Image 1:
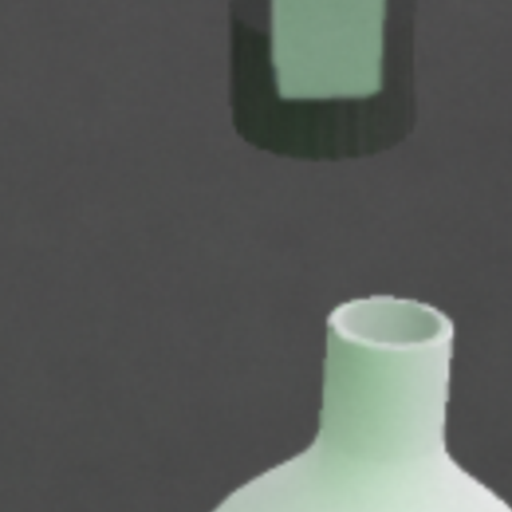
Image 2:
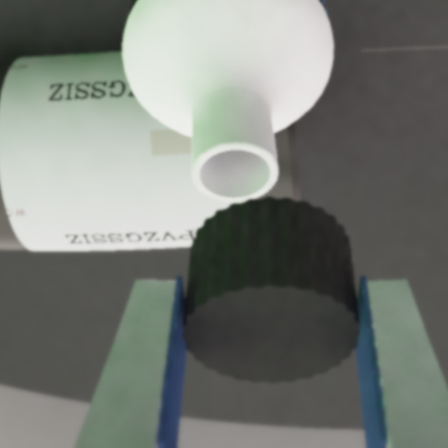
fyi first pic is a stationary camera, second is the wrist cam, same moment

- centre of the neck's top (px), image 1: [391, 322]
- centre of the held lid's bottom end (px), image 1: [324, 118]
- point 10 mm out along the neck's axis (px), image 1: [397, 241]
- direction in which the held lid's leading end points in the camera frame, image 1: [-0.03, 0.90, 0.44]
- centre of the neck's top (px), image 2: [235, 174]
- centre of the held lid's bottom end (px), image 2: [270, 252]
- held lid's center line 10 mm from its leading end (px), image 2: [271, 312]
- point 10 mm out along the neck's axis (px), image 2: [237, 221]
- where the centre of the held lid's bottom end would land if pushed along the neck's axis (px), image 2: [258, 134]
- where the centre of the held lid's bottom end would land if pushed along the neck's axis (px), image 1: [309, 306]
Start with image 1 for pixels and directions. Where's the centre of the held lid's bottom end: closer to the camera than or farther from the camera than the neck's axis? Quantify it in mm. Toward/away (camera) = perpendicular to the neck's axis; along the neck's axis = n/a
2.5 mm farther
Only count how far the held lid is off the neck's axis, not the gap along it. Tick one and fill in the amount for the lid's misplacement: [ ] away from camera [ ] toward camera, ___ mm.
Away from camera, 2.5 mm
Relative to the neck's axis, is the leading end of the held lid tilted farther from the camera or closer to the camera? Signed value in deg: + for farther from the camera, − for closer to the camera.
5
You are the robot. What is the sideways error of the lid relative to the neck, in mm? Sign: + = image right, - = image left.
-9.3 mm
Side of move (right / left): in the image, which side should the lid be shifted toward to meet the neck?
Right
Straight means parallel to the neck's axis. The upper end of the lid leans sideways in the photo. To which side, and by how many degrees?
Left, 4°
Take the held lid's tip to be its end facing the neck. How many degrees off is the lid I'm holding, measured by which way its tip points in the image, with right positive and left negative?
4°
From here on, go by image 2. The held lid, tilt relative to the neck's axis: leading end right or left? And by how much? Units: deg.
4° right
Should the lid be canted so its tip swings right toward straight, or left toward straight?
Left
